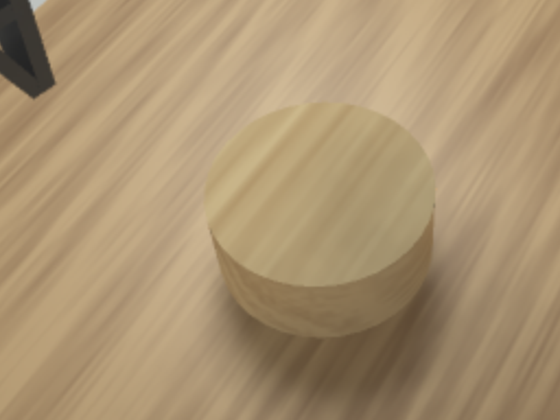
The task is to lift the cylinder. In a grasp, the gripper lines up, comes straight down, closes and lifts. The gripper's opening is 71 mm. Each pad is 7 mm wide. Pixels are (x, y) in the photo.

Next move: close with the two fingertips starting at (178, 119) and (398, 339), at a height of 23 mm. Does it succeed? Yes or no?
No
